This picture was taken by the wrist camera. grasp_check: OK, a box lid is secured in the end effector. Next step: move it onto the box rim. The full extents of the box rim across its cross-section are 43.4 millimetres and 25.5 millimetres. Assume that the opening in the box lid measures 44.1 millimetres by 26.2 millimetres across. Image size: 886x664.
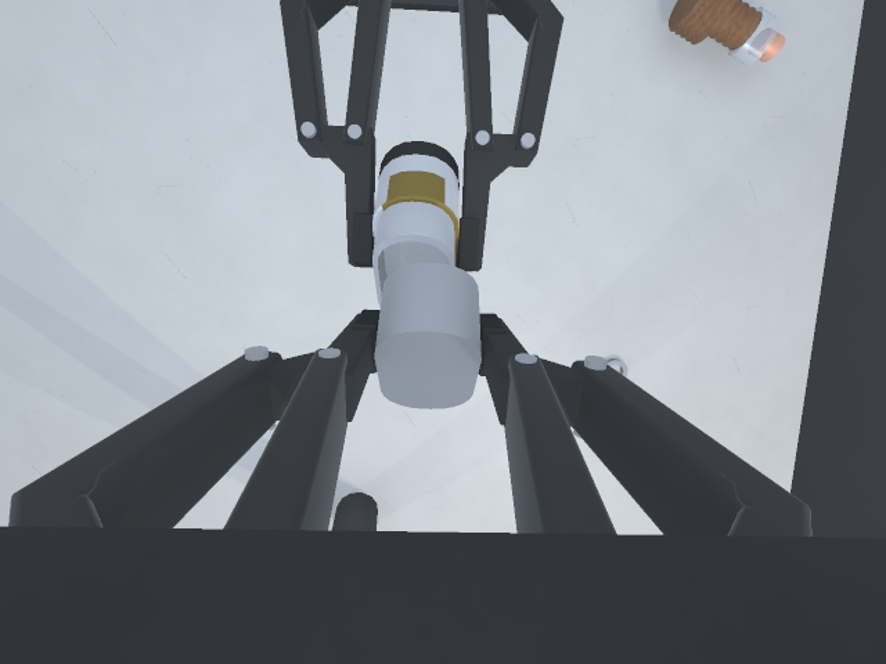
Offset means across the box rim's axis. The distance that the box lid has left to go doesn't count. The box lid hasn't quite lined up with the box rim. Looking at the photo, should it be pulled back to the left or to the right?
It should be pulled back to the left.
